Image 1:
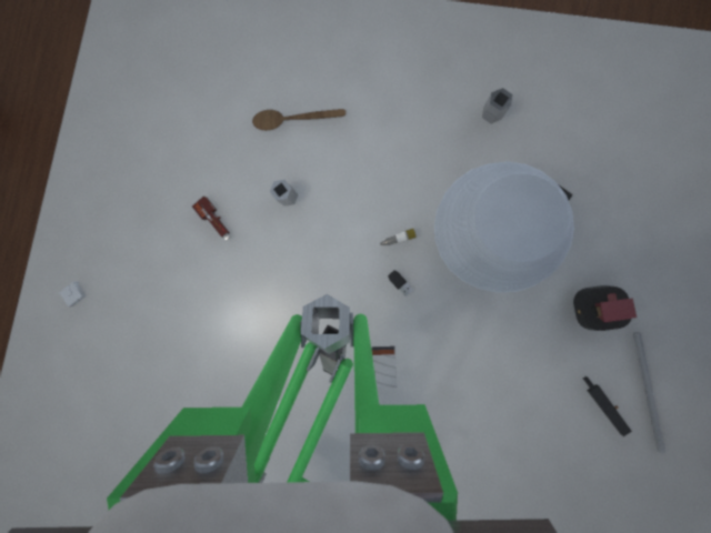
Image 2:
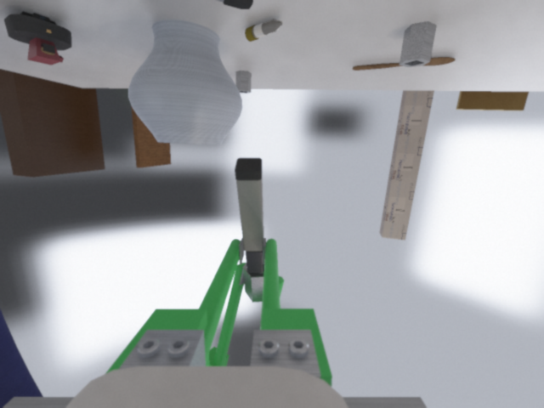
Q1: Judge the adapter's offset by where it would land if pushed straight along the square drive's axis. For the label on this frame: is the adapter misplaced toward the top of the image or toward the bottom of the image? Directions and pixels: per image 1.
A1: Top

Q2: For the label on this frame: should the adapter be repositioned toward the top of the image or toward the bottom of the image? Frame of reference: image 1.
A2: Bottom

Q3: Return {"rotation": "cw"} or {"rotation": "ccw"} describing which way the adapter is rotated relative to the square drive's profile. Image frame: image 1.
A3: {"rotation": "ccw"}

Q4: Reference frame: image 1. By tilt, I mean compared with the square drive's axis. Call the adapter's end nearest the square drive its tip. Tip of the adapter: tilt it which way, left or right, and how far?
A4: 3° to the left

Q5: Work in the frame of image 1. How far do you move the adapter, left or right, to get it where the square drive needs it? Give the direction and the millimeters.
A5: 1.0 mm right

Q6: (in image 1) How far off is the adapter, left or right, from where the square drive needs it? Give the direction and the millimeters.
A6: 1.0 mm left

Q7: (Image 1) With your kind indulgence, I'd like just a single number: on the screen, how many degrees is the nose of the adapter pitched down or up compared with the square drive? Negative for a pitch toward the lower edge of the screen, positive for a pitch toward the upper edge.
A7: +7°

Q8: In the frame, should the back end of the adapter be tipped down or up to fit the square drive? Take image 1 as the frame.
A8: up

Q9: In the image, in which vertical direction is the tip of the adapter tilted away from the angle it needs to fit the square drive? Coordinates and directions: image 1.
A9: Up
